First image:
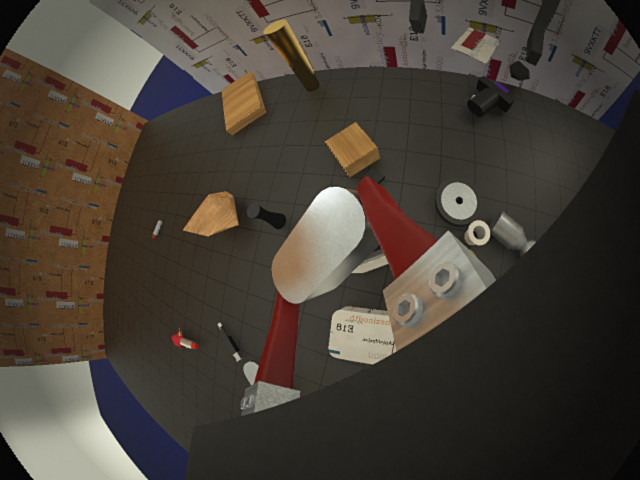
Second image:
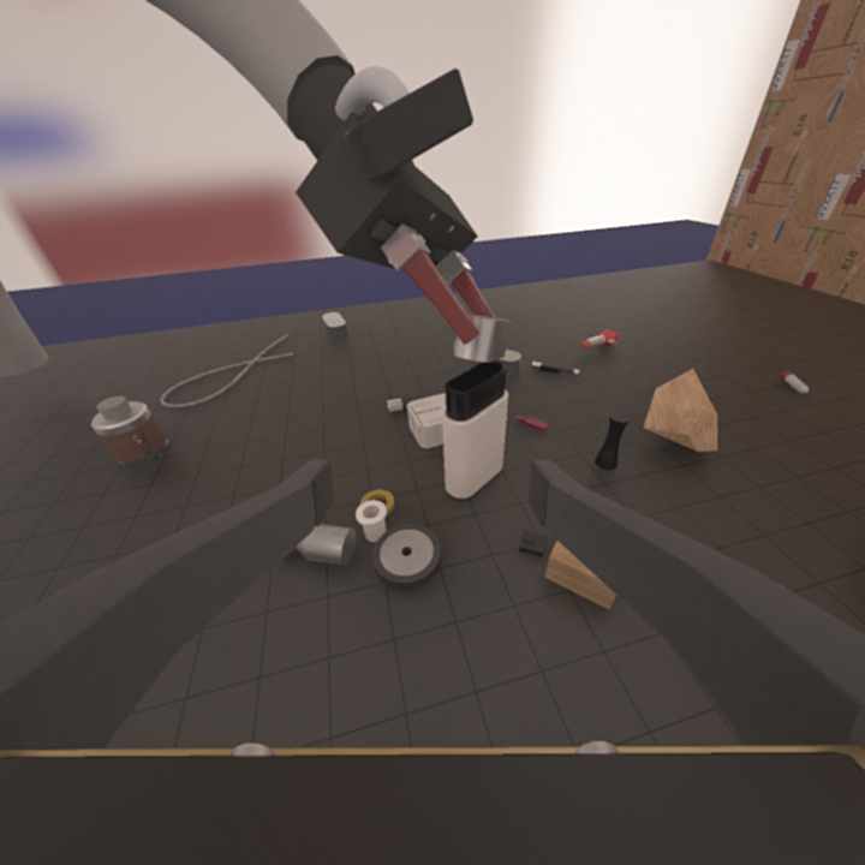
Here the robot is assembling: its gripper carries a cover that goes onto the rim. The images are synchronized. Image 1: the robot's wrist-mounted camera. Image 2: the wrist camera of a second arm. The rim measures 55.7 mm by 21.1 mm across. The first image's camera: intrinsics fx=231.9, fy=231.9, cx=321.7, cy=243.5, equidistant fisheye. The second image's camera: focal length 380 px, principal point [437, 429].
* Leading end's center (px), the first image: [343, 245]
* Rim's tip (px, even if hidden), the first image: [358, 237]
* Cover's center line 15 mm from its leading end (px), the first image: [325, 248]
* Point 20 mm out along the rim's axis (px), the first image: [350, 230]
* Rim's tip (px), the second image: [476, 375]
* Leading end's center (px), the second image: [480, 355]
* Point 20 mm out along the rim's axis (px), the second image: [477, 349]
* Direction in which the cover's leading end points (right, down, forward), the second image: [-0.15, 0.94, 0.32]
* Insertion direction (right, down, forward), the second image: [0.05, 0.79, 0.61]
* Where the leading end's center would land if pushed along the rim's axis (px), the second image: [479, 370]
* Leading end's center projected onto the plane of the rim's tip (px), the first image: [348, 248]

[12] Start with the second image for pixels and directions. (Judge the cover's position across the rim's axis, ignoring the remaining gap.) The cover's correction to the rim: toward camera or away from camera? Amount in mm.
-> Toward camera, 8.1 mm.

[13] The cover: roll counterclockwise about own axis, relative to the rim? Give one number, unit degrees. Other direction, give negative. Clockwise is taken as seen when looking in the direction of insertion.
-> +20

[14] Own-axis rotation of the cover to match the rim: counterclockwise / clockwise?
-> Clockwise

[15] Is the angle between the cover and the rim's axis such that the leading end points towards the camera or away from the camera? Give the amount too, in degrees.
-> 20° towards
